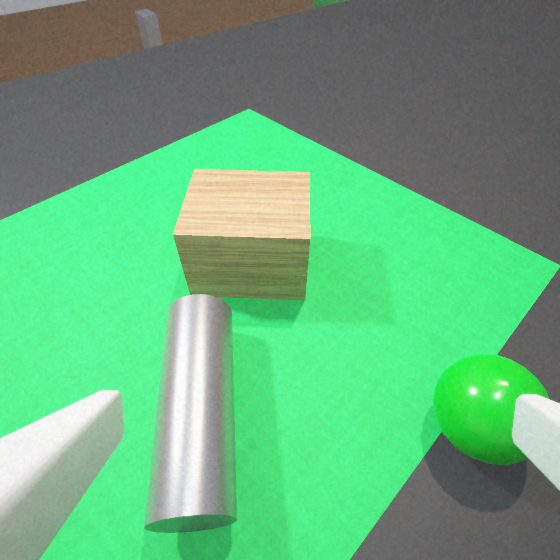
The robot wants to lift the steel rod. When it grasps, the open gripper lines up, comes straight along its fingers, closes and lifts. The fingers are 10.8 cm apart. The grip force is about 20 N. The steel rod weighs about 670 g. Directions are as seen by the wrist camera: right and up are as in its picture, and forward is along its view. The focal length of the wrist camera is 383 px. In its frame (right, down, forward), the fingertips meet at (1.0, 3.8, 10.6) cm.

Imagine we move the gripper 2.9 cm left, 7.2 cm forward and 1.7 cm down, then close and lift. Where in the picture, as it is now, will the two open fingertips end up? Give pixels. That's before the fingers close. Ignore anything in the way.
(123, 396) and (356, 398)

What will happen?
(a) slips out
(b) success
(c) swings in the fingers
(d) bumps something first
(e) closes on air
b

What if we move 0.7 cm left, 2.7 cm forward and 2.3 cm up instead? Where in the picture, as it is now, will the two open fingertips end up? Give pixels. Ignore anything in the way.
(133, 319) and (445, 322)

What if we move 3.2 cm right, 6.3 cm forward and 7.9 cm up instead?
(253, 185) and (498, 186)

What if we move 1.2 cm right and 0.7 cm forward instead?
(173, 405) and (539, 409)

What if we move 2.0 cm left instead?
(52, 413) and (442, 418)

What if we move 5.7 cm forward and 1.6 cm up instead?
(177, 328) and (431, 331)

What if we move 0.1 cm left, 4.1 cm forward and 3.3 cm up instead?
(163, 290) and (444, 292)

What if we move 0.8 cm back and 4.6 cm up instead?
(109, 244) and (534, 247)
